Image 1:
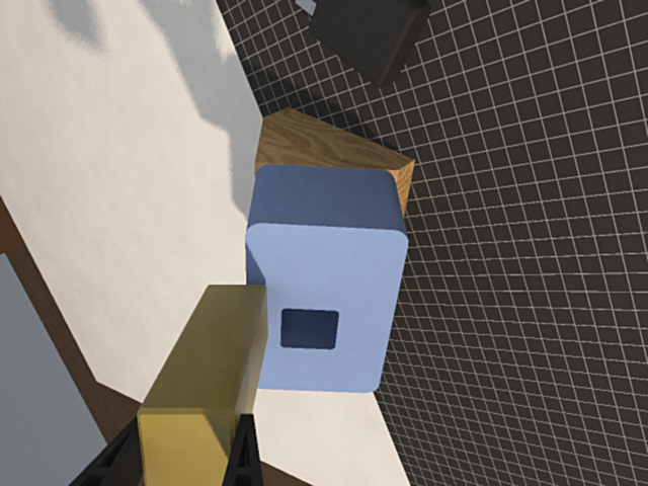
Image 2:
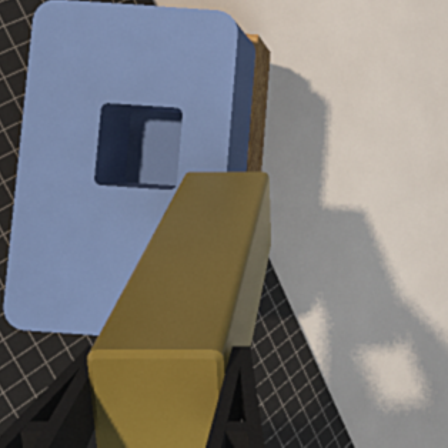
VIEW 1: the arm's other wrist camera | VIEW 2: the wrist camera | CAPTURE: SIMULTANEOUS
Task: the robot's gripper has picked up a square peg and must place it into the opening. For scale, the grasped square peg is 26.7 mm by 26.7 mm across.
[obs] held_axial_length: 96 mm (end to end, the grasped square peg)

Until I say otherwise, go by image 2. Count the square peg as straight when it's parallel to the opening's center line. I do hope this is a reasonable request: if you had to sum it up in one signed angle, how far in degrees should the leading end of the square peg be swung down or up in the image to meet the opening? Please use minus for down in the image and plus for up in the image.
-21.0°
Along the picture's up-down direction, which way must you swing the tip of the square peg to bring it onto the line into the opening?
Downward
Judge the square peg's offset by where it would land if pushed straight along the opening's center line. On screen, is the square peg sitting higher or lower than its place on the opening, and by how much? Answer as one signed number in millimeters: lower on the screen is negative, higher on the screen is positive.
-20.3 mm
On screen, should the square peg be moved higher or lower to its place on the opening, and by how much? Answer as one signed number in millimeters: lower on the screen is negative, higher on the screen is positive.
+20.3 mm
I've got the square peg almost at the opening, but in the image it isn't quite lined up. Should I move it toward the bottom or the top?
top
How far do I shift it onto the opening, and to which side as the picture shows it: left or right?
31.4 mm to the left
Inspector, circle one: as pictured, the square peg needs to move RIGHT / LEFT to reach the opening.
Left
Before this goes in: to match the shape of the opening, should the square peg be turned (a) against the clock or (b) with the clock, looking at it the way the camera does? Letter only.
b
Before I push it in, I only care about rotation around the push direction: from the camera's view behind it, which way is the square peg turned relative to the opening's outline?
Counterclockwise
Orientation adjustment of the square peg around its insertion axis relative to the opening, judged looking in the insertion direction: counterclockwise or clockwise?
clockwise
